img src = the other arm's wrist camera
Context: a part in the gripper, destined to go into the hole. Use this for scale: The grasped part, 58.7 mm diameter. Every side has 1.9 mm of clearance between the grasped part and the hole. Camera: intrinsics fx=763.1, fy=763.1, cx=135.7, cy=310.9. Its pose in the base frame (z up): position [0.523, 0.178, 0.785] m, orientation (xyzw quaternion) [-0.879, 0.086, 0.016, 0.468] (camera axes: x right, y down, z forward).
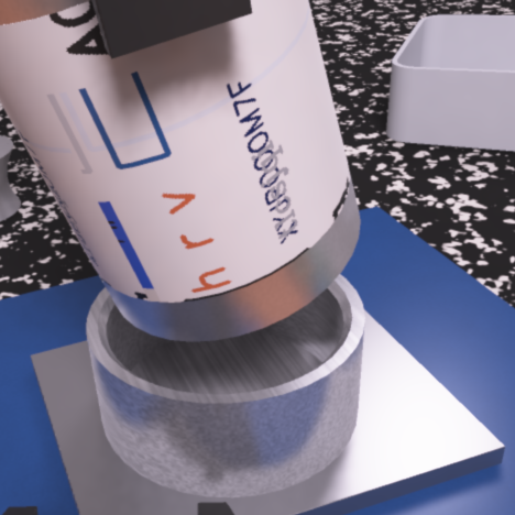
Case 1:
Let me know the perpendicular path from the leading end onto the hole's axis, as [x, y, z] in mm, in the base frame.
[-0.1, 14.2, 0.0]
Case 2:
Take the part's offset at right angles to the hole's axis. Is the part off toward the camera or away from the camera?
toward the camera
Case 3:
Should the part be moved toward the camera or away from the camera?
away from the camera
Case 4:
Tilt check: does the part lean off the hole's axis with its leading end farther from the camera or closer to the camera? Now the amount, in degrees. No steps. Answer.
Farther, 9.6°
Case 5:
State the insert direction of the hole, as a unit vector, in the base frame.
[0.00, 0.00, -1.00]
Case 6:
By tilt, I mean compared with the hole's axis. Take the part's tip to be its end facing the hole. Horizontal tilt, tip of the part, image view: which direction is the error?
Right
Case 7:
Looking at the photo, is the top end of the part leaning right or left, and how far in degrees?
Left, 15.0°
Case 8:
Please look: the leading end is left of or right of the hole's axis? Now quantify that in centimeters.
Right, 0.30 cm
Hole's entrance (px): [222, 311]
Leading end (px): [231, 250]
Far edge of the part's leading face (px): [222, 183]
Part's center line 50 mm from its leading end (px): [154, 58]
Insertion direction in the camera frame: [0.11, 0.82, 0.56]
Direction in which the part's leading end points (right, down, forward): [0.37, 0.68, 0.64]
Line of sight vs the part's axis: 51.5°
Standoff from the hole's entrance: 2.66 cm
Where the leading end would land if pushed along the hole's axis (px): [235, 342]
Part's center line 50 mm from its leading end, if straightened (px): [221, 27]
